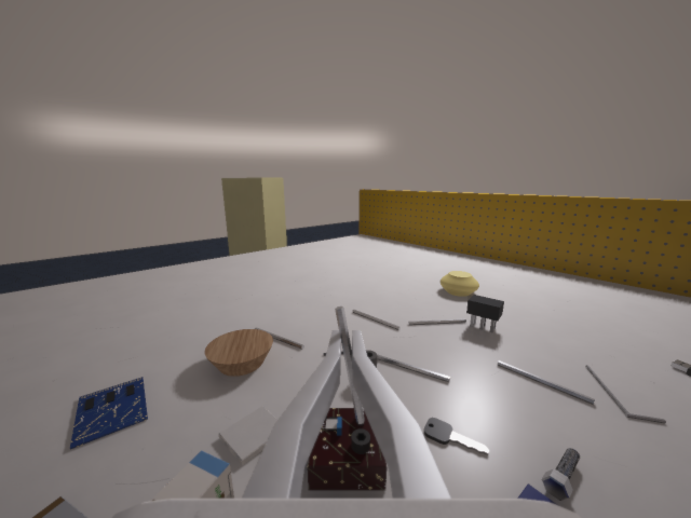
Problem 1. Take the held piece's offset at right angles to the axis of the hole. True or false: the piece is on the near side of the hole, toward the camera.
True
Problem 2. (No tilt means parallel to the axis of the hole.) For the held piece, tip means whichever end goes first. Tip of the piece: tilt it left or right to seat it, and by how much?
Left by 9°
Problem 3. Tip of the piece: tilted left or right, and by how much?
Right by 9°
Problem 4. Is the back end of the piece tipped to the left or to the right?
left
